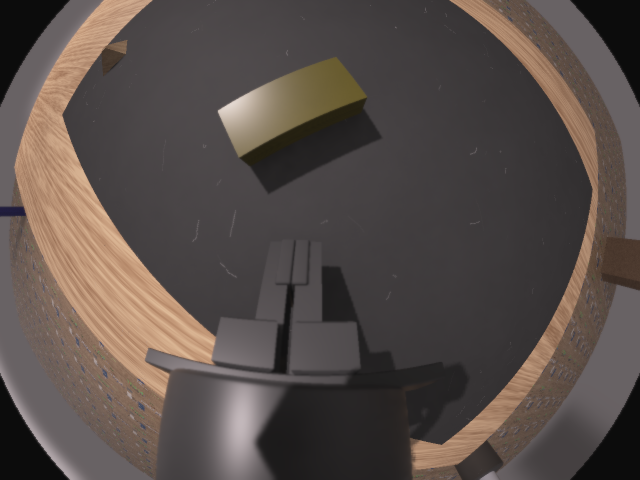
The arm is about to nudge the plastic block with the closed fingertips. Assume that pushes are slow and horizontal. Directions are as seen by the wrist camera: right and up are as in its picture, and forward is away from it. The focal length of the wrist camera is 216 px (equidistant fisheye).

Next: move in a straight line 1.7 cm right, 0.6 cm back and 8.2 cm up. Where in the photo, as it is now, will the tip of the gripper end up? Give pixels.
(330, 99)

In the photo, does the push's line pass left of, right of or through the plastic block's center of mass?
Right of it

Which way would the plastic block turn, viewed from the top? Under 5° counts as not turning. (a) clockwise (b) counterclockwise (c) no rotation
b
